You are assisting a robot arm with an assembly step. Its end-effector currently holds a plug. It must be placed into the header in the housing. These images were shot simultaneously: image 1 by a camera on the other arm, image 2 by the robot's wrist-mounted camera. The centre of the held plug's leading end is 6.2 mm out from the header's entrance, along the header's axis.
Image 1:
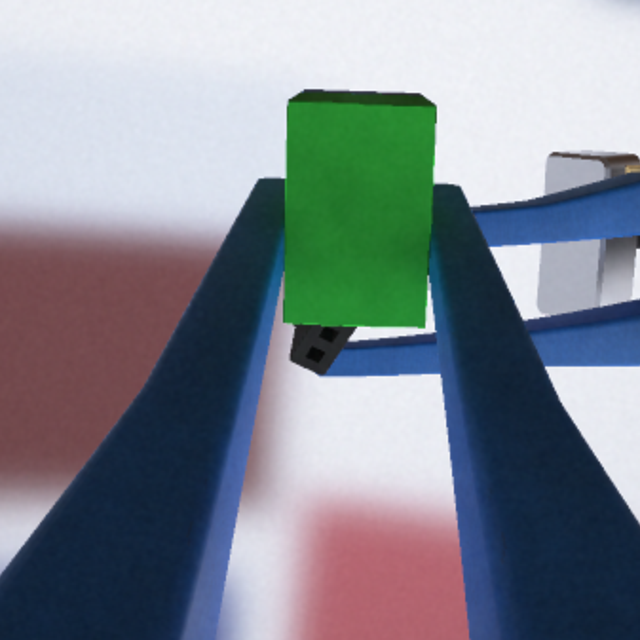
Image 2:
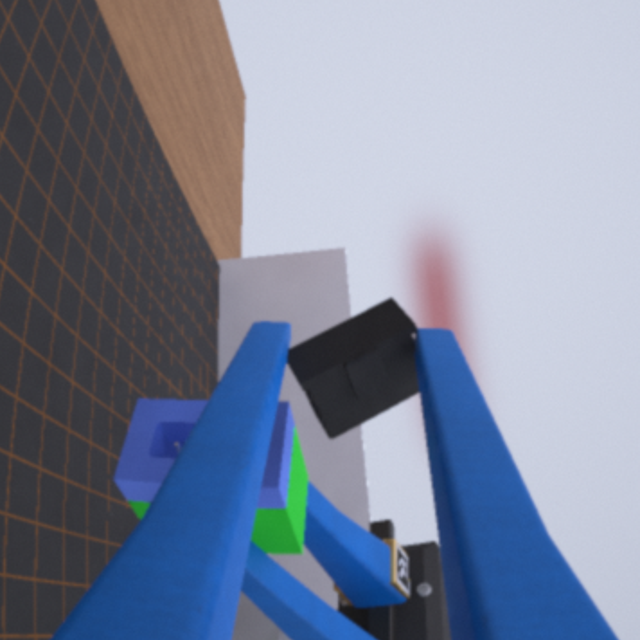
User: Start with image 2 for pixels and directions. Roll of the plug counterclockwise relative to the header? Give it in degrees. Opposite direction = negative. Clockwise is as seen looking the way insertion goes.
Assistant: 27.3
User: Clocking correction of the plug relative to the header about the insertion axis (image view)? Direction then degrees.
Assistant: CW 27.3 deg
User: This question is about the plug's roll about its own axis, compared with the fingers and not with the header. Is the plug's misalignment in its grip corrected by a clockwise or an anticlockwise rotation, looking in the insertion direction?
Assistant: Clockwise
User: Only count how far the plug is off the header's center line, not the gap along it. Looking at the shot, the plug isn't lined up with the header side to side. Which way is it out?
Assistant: Right
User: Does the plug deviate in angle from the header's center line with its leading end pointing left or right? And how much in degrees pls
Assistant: Right, 8.1 deg
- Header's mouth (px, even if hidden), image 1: [359, 180]
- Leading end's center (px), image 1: [328, 334]
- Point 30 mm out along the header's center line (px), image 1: [360, 156]
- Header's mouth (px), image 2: [202, 440]
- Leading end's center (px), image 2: [369, 401]
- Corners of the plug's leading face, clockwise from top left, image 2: [313, 412], [406, 363], [427, 389], [330, 441]
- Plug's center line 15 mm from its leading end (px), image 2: [351, 350]
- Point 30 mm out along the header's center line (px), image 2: [160, 338]
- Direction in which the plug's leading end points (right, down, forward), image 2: [0.21, 0.82, 0.54]
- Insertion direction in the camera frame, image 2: [0.06, 0.83, 0.55]
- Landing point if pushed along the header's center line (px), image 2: [372, 420]
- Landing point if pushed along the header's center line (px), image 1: [327, 346]
